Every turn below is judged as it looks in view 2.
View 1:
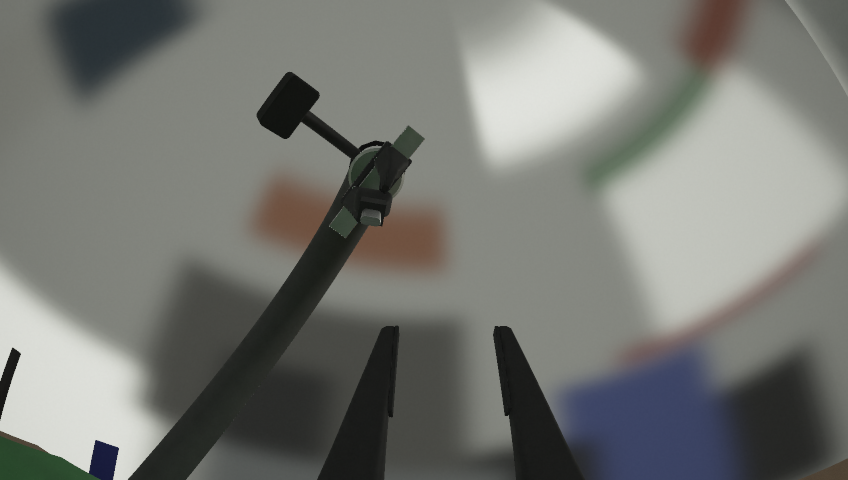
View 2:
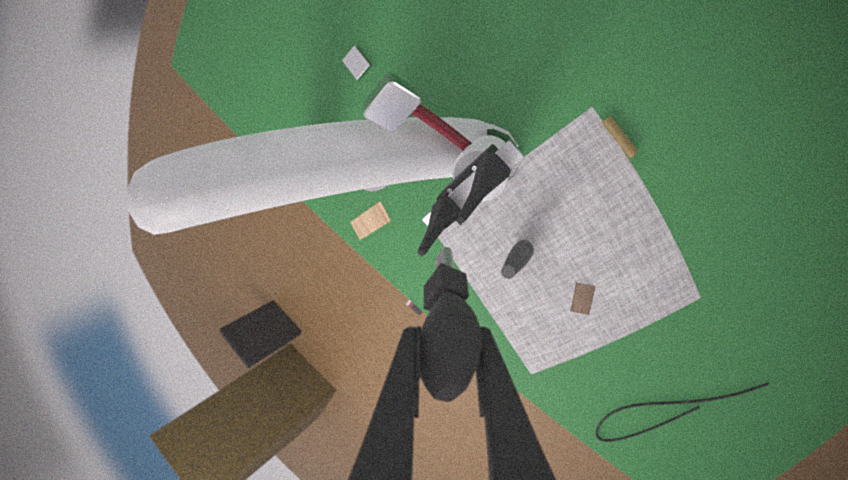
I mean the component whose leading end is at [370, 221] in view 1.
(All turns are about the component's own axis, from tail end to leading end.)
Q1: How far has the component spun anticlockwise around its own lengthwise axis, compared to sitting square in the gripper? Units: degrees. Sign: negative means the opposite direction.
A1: -28
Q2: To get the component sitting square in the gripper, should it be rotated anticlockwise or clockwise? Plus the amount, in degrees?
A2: Anticlockwise, 28°
